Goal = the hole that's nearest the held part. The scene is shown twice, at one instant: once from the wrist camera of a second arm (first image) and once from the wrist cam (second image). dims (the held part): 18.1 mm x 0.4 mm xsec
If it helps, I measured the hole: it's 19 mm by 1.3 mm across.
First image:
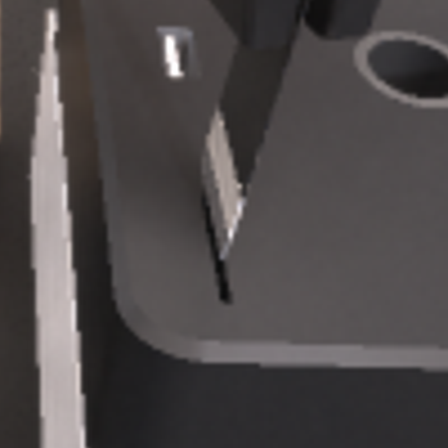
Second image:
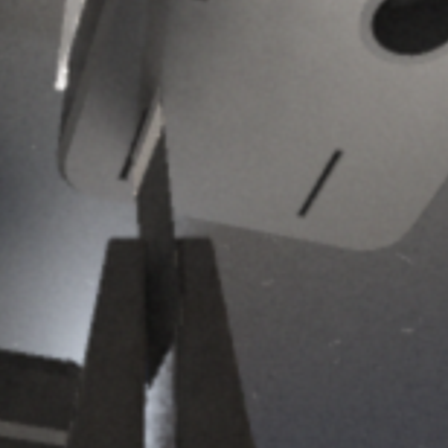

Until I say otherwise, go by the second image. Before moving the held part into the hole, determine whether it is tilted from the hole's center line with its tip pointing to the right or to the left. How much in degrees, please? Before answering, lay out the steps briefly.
Tip at (146, 121)
30 mm back along its center line: (156, 253)
If it were straight, that would be at (144, 251)
The difference has a component of 12.8 px to the right
At about 6.34 px/mm, that's 12.8 / 6.34 = 2.0 mm
Its tail end leans asin(2.0 / 30) = 4° that way, so its tip points to the left
So: left, 4°
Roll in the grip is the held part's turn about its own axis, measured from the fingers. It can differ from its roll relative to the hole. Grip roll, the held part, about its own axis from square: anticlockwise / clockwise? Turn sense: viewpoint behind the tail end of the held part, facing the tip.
clockwise
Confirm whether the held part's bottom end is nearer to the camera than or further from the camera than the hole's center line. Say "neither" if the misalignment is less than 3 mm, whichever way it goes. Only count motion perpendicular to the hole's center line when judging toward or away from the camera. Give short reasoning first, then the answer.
The second image: tip at (146, 121), hole at (135, 145)
The first image: tip at (211, 210), hole at (217, 246)
Let g be the gap along the axis, d the offset away from the second image's camera, and s the offset to the right in the second image
s ≈ 1.8 mm
In the second image it looks -4.4 mm out along the axis: 0.7 g + 0.71 d - 0.01 s = -4.4
In the first image it looks 4.3 mm out along the axis: 0.74 g - 0.57 d + 0.35 s = 4.3
Solving: g = 0.1 mm, d = -6.3 mm
So: nearer
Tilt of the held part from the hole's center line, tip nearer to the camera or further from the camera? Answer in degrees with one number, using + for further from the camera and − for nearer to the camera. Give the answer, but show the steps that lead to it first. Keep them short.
Tip at (146, 121)
30 mm back along its center line: (156, 253)
If it were straight, that would be at (144, 251)
The difference has a component of 2.2 px further from the camera
At about 4.07 px/mm, that's 2.2 / 4.07 = 0.5 mm
Its tail end leans asin(0.5 / 30) = 1° that way, so its tip points nearer to the camera
So: -1
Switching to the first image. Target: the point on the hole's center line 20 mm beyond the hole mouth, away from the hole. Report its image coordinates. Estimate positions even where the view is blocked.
(246, 120)
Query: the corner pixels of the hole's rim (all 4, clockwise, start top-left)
(202, 195), (212, 196), (232, 301), (221, 301)
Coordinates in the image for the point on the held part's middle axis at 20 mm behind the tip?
(251, 86)
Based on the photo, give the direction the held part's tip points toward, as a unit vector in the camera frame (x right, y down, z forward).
[-0.10, 0.71, 0.70]
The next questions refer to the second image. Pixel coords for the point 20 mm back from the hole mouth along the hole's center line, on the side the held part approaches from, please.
(133, 228)
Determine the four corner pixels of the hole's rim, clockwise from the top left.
(146, 108), (153, 110), (125, 180), (119, 179)
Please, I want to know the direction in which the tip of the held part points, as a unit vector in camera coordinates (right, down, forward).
[-0.07, -0.68, 0.73]
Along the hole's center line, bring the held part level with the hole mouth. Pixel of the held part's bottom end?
(146, 121)
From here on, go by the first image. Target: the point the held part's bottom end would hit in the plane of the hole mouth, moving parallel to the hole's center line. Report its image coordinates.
(211, 211)
